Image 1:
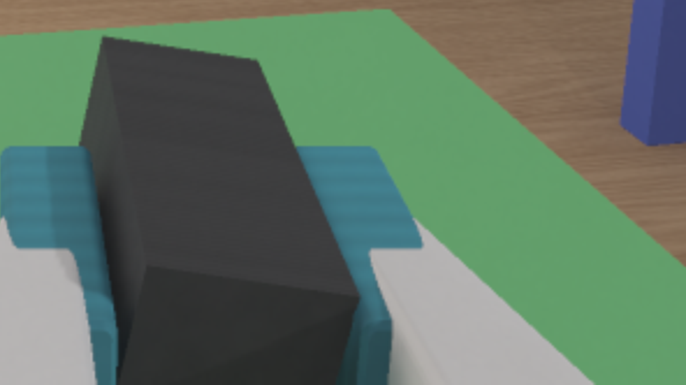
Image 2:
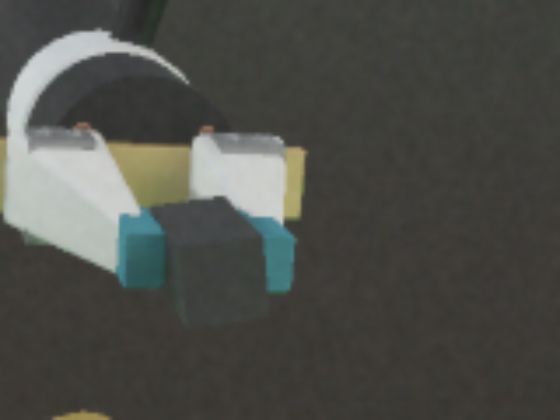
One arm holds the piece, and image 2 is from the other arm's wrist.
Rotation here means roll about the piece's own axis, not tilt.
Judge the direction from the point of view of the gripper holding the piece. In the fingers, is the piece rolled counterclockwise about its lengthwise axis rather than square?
no
